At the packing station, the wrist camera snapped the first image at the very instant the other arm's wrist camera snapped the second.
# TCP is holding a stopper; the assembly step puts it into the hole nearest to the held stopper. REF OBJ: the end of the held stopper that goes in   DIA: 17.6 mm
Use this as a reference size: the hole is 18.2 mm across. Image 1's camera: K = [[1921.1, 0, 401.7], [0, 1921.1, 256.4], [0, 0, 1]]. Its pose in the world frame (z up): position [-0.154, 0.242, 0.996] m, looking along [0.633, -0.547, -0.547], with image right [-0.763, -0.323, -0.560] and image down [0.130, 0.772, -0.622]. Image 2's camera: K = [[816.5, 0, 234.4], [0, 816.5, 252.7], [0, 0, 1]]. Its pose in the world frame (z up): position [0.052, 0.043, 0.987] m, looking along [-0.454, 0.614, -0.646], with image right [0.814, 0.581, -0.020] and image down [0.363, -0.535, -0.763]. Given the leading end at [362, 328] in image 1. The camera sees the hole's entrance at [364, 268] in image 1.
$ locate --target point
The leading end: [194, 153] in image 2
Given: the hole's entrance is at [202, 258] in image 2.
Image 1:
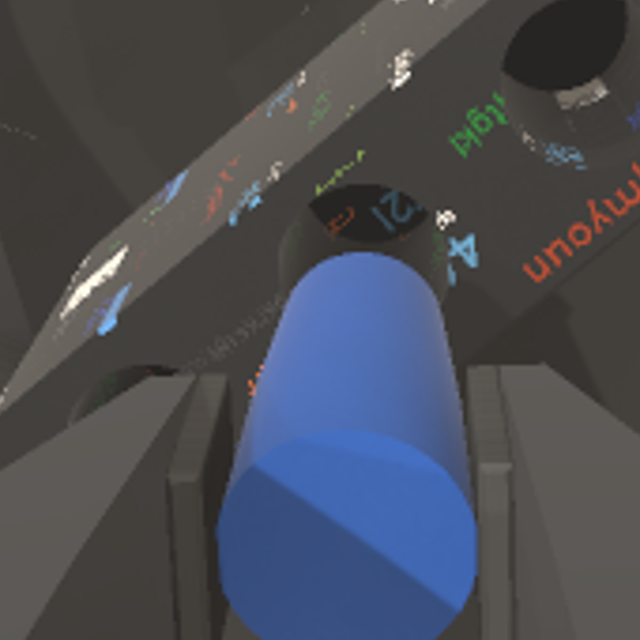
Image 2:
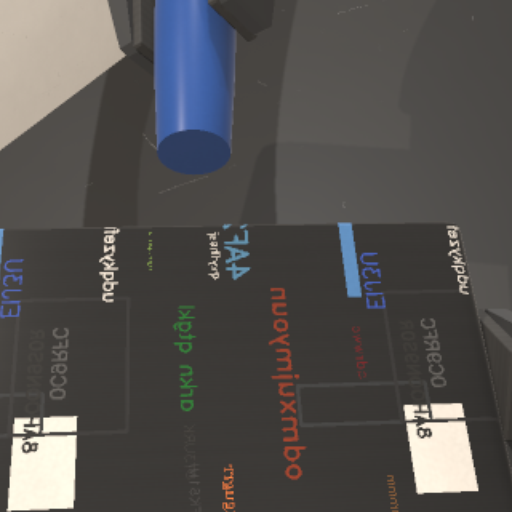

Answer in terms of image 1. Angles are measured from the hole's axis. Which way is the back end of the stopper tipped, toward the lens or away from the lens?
Away from the lens
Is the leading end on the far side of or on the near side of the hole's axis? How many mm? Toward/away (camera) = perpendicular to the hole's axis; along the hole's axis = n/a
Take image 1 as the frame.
0.8 mm to the near side
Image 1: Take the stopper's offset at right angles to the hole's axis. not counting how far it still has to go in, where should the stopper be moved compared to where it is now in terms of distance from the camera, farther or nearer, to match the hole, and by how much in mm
farther, 0.8 mm
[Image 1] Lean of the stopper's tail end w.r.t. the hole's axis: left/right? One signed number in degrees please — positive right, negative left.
0
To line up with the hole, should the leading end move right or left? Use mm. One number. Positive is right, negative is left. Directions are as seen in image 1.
-0.3
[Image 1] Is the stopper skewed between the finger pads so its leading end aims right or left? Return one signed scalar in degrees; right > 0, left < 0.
+1
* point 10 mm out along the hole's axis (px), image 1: [362, 294]
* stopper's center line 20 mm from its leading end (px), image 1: [356, 411]
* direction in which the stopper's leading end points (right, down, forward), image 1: [0.01, -0.31, 0.95]
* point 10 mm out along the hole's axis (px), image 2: [200, 213]
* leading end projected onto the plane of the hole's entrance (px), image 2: [197, 258]
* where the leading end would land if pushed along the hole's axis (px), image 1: [367, 260]
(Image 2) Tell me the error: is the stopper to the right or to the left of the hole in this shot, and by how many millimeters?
To the left, 0.8 millimeters
